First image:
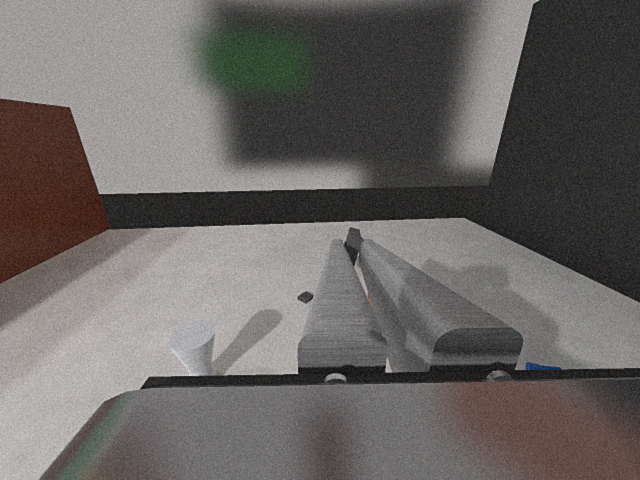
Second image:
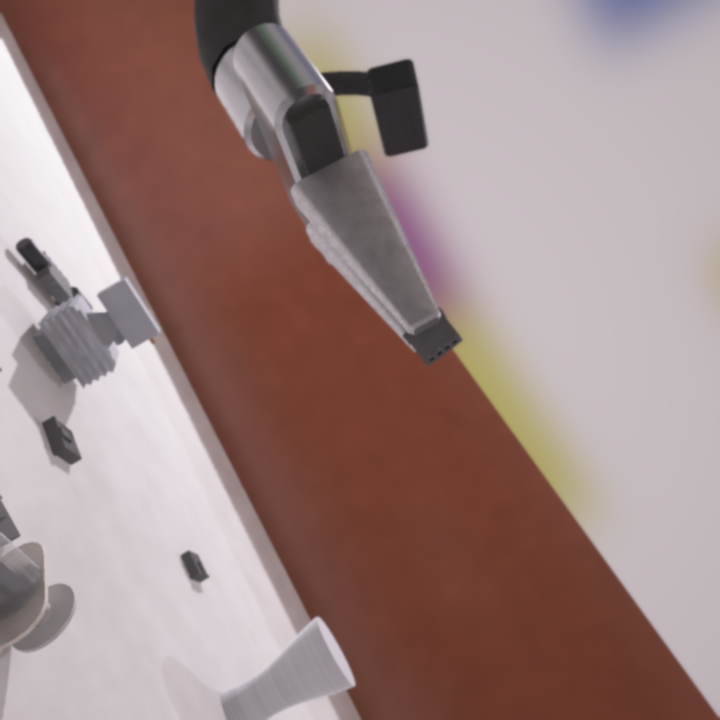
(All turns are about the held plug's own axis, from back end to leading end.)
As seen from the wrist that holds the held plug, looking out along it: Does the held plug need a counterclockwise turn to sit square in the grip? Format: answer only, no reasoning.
Yes
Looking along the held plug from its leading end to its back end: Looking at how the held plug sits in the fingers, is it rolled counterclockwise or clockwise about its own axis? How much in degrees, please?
Counterclockwise, 12.4°
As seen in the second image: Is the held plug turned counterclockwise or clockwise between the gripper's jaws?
Counterclockwise
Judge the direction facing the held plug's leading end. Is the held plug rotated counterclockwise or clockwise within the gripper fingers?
Counterclockwise
